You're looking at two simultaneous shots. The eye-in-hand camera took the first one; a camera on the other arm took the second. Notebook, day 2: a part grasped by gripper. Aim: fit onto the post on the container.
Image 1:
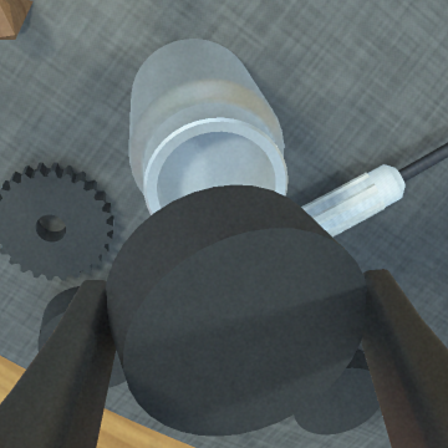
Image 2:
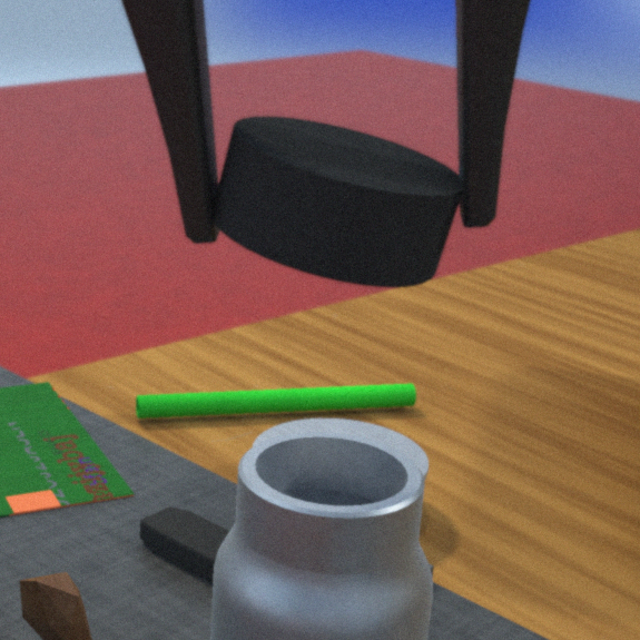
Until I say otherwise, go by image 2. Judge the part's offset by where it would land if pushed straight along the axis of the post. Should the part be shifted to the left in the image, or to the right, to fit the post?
It should be shifted to the right.
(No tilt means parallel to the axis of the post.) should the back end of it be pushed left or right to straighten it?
left
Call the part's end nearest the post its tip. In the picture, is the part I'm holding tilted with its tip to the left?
Yes
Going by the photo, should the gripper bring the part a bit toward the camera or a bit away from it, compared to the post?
A bit toward the camera, 1 mm.
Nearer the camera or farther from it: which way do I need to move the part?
Nearer the camera.
